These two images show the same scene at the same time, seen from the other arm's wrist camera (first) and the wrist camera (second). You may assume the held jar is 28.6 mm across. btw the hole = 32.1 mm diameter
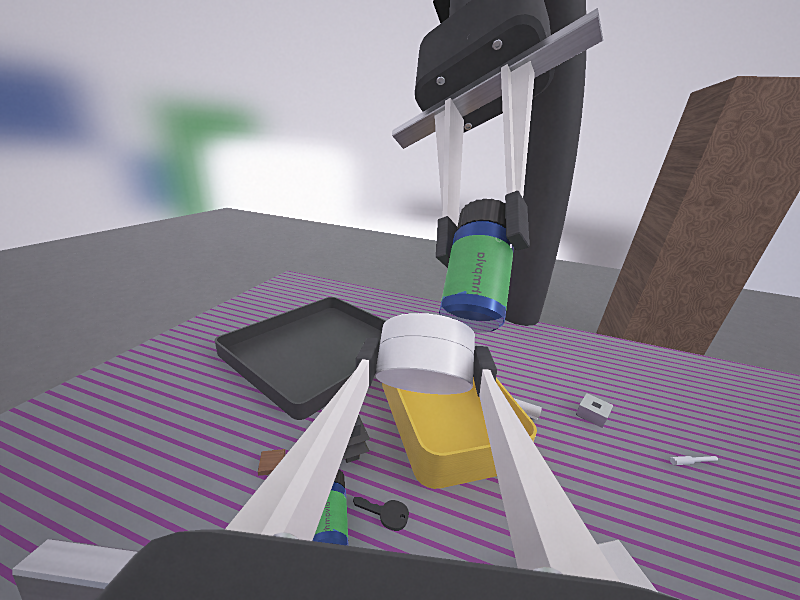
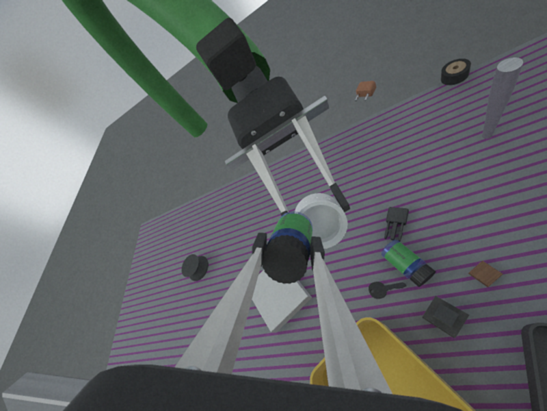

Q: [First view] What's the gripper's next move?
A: Tilt the held jar's rear end 5.7° left and 2.8° away from the camera, pivoting on its leading end. Shift the held jar 18.5 mm left and 9.3 mm away from the camera. Then guide it straight in.
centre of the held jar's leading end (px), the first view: [470, 322]
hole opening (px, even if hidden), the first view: [428, 332]
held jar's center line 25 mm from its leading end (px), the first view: [478, 272]
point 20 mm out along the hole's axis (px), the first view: [431, 295]
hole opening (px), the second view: [320, 226]
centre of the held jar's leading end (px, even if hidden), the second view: [295, 227]
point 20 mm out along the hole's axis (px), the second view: [323, 236]
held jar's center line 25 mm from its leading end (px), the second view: [291, 240]
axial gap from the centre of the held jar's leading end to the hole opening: 2.9 mm
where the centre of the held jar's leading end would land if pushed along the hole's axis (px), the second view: [295, 225]
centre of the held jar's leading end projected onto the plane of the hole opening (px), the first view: [470, 328]
